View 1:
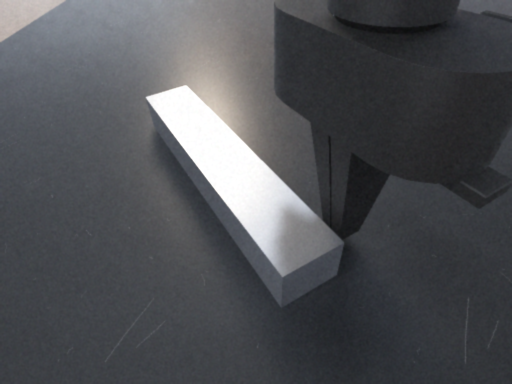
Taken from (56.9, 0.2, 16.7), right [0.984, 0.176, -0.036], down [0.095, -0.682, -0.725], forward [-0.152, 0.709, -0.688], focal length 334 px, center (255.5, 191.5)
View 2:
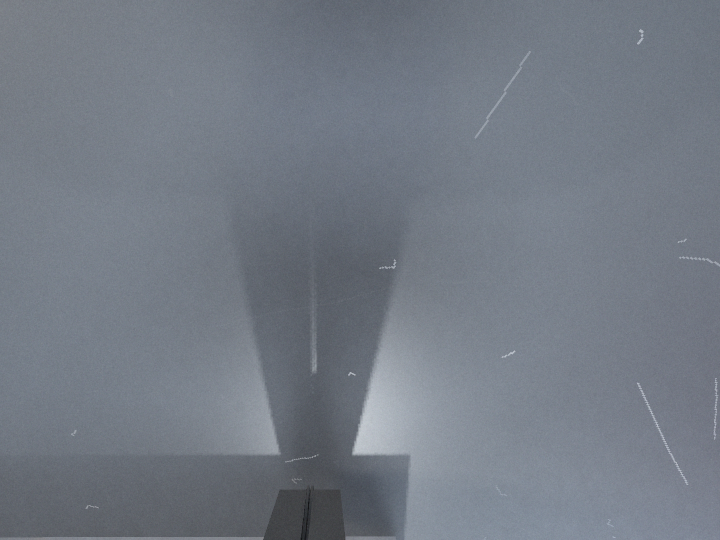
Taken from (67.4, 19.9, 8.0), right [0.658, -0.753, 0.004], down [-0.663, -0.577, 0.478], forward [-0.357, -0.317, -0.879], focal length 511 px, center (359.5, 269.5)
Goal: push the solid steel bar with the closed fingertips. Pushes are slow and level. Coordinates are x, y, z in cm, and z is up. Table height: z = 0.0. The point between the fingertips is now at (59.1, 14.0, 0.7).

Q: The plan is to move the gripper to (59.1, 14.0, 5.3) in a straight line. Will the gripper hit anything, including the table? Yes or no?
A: No
